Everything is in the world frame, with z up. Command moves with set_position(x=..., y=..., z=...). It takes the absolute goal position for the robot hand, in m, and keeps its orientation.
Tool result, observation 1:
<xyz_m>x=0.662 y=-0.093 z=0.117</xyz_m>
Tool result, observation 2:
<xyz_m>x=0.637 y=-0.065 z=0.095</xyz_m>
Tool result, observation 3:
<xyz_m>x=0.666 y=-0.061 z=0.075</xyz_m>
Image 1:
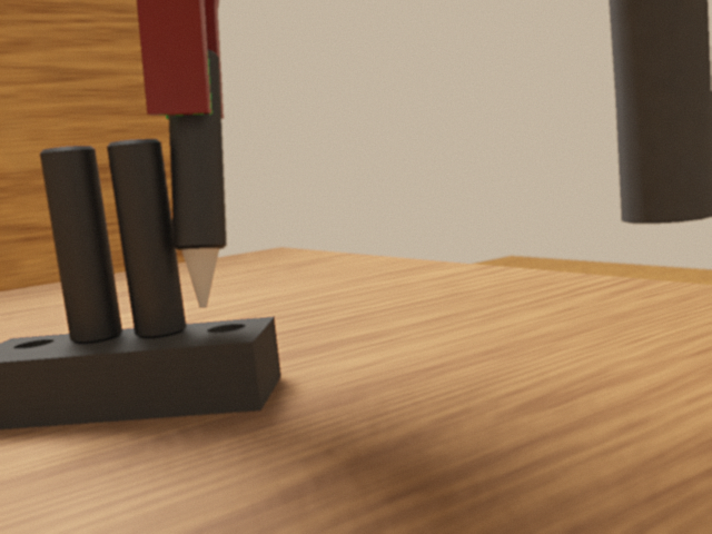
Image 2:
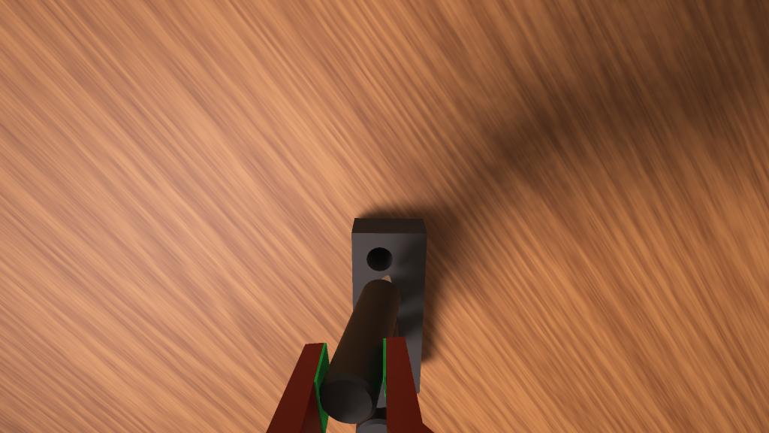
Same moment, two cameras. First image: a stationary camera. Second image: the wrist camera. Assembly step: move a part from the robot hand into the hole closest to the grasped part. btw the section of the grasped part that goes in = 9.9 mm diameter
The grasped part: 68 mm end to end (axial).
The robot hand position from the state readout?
x=0.666 y=-0.061 z=0.075
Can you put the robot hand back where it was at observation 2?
set_position(x=0.637, y=-0.065, z=0.095)
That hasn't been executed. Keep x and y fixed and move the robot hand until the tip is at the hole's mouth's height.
set_position(x=0.666, y=-0.061, z=0.068)
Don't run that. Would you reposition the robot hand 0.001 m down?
set_position(x=0.666, y=-0.061, z=0.074)
